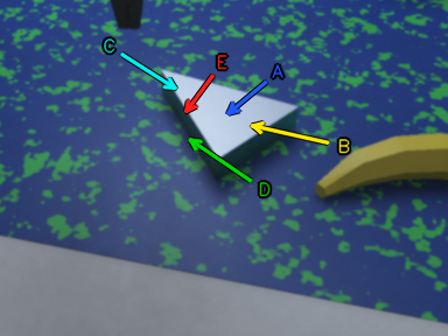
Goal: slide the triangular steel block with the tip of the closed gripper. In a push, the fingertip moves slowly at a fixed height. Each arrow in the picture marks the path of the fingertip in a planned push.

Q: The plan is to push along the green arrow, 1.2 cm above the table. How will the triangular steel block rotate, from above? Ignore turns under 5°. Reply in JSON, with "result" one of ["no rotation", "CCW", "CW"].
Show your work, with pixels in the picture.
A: The push goes from [250, 180] to [190, 140].
In the picture, it goes mostly left.
The center of mass is at [224, 121].
The push's line passes below the center of mass.
Pushing left, below the center of mass, turns it clockwise.
Answer: {"result": "CW"}
